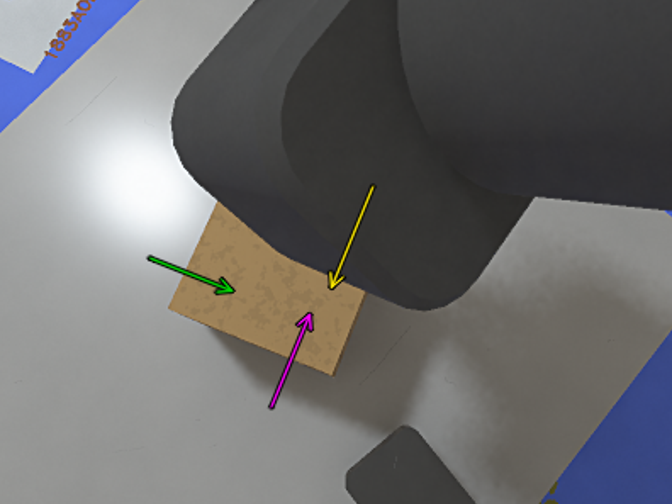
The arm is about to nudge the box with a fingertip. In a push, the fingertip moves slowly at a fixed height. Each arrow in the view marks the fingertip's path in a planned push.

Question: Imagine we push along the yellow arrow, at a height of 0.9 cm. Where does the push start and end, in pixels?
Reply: From (372, 186) to (331, 287)

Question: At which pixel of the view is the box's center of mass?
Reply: (285, 286)

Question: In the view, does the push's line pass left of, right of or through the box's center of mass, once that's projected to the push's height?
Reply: Right of it

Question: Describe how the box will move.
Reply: It slides, and turns clockwise by about 40° (seen from above).
